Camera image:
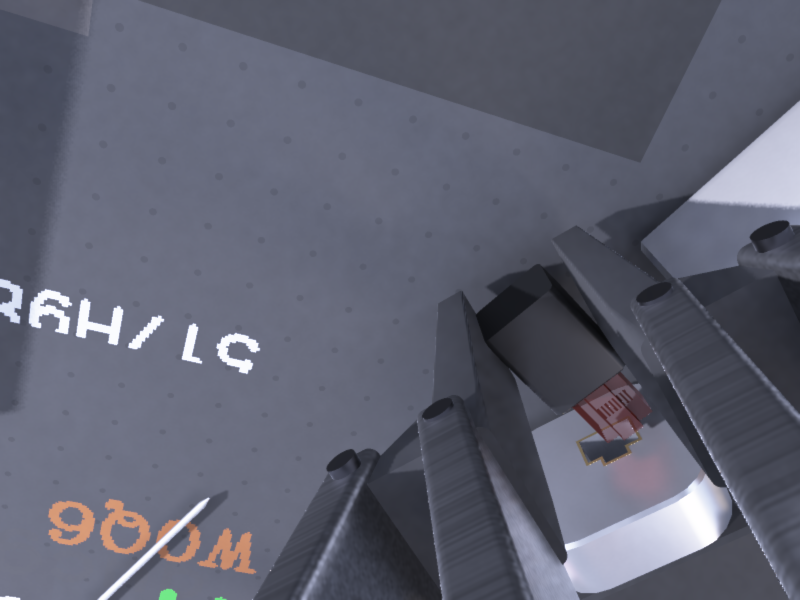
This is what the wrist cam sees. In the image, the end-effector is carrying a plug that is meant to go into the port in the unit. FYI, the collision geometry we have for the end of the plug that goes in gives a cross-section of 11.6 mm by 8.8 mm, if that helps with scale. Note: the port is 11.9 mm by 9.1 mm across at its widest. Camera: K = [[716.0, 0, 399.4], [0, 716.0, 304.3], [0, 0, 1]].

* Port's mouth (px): (608, 440)
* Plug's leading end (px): (625, 419)
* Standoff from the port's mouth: 0.0034 m
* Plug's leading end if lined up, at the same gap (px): (602, 430)
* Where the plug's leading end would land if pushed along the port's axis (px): (631, 429)
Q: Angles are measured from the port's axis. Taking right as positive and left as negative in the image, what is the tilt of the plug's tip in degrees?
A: 11.9°
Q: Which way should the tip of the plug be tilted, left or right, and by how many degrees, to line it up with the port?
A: Left, 11.9 degrees
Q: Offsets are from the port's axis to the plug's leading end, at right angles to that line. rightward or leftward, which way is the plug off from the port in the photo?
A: rightward
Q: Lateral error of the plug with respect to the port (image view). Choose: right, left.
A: Right
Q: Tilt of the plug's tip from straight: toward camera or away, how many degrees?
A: Toward, 3.9°
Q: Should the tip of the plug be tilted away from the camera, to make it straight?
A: Yes
